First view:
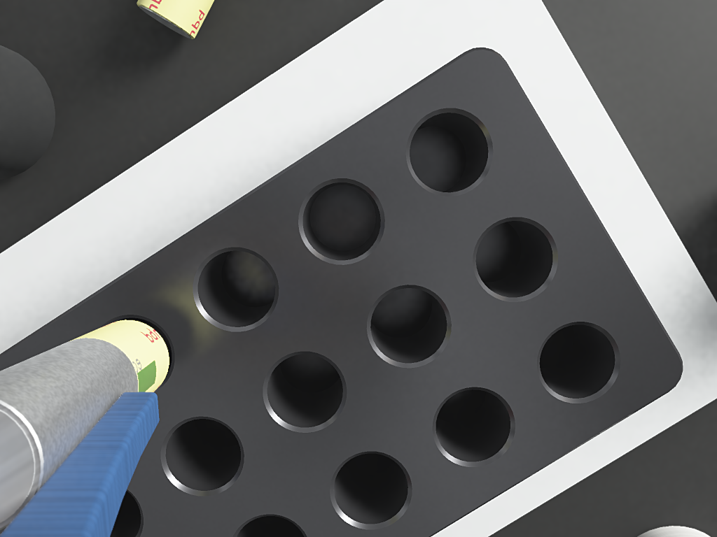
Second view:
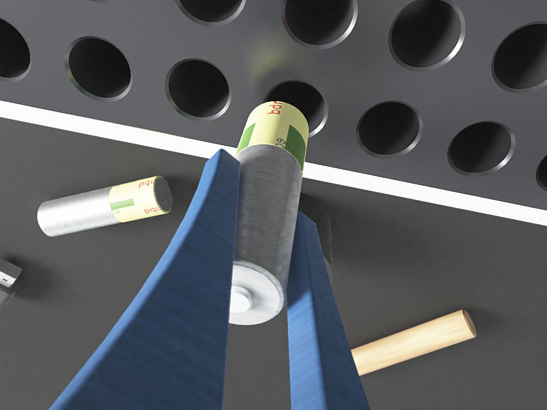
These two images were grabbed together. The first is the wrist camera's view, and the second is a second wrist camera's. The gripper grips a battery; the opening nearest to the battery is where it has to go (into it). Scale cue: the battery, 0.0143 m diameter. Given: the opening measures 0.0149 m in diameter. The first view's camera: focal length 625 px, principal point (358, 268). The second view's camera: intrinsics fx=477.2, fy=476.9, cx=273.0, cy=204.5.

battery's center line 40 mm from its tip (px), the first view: (16, 433)
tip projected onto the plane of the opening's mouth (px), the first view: (147, 345)
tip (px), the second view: (277, 129)
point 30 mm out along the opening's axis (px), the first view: (61, 408)
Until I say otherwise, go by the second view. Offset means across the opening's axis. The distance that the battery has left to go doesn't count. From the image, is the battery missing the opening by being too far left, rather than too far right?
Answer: Yes
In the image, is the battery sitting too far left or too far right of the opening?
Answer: Left
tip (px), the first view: (128, 359)
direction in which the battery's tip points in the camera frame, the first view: [-0.05, -0.06, 1.00]
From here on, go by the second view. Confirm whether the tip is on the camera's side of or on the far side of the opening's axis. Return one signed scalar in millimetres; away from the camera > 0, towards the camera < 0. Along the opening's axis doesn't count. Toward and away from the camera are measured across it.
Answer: -0.4
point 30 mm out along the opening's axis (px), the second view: (290, 180)
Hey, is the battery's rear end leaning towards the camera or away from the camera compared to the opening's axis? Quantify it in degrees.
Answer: away, 1 degree
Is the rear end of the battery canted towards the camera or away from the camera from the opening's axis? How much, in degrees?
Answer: away, 1 degree
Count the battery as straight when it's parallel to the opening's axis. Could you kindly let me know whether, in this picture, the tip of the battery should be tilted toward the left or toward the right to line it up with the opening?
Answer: The tip should be tilted toward the left.
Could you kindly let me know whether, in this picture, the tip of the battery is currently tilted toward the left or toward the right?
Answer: The tip is tilted toward the right.
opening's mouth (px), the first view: (132, 356)
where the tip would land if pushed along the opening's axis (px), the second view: (280, 108)
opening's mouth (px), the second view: (295, 111)
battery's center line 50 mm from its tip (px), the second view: (236, 295)
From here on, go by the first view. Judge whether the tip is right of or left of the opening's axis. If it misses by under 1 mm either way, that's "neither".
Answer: right
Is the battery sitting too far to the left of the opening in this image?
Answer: No
